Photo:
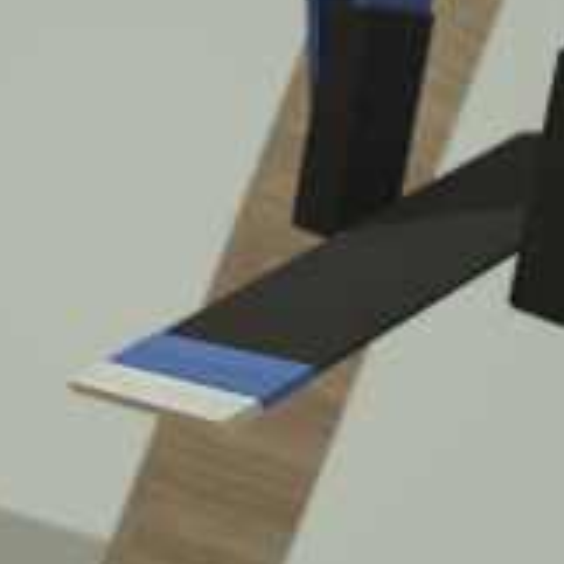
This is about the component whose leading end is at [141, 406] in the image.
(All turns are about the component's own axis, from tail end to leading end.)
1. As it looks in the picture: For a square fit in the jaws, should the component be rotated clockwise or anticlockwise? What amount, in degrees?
Clockwise, 11°

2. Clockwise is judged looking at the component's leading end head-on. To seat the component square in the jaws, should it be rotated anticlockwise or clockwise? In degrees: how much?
Clockwise, 11°

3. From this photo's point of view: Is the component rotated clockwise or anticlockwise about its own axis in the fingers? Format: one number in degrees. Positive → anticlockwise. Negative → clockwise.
+11

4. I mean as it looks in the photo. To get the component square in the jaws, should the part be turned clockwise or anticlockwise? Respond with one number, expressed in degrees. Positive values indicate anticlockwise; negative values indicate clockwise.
-11
